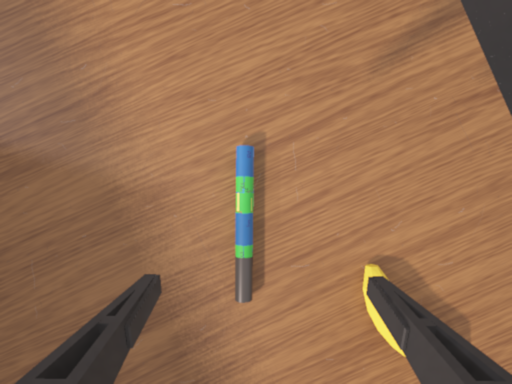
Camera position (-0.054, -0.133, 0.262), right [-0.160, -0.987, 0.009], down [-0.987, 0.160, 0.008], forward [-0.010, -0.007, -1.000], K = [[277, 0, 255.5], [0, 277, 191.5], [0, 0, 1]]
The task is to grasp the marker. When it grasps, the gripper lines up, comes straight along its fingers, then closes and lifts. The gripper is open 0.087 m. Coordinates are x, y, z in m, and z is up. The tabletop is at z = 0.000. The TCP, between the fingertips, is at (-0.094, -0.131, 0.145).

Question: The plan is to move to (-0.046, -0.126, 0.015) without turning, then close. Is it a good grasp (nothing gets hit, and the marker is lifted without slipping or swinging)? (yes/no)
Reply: no

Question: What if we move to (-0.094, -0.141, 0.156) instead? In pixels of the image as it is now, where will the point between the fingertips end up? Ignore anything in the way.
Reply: (291, 289)

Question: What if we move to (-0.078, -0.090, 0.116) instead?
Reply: (180, 248)

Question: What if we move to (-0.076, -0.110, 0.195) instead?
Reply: (174, 294)

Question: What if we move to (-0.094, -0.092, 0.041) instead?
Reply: (210, 247)

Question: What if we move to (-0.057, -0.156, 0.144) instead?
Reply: (306, 187)

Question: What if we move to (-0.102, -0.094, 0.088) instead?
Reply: (205, 275)

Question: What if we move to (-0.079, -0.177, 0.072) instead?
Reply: (322, 215)

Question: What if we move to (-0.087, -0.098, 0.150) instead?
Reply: (181, 283)
